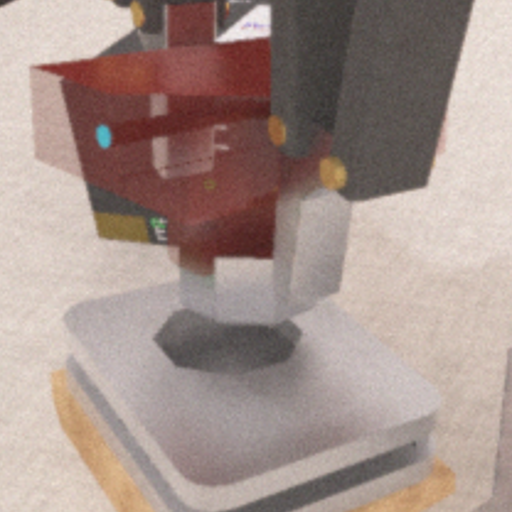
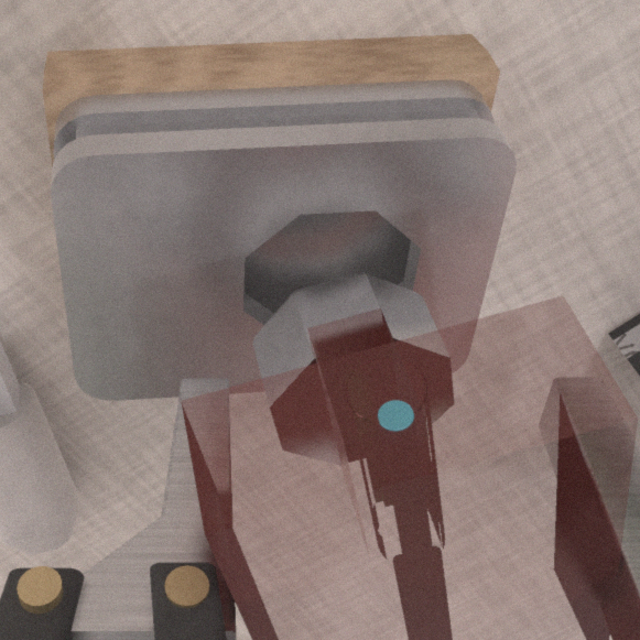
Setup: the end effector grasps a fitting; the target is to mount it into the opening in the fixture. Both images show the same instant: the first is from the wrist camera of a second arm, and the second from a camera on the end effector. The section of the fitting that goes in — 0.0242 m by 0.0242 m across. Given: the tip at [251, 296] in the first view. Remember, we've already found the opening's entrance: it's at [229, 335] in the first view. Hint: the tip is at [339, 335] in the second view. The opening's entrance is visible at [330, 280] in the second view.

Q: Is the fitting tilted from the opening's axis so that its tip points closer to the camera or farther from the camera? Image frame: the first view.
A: closer
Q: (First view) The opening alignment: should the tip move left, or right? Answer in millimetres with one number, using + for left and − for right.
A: 3.8
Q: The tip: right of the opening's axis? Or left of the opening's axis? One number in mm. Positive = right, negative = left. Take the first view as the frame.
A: 3.8
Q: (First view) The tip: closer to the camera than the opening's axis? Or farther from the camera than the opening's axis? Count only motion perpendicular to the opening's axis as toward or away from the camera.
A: farther
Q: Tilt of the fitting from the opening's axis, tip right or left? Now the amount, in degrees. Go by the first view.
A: right, 0.9 degrees
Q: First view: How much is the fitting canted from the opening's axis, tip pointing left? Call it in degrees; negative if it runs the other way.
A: -0.9
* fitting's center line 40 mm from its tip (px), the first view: [252, 85]
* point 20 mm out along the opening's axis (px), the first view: [230, 238]
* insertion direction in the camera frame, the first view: [-0.11, 0.91, 0.41]
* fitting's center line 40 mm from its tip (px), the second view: [430, 594]
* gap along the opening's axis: 6.9 mm
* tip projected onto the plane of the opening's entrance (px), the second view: [331, 302]
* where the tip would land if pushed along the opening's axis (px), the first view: [250, 328]
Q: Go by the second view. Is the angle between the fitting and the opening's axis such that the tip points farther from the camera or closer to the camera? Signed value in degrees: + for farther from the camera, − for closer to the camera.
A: -2.4
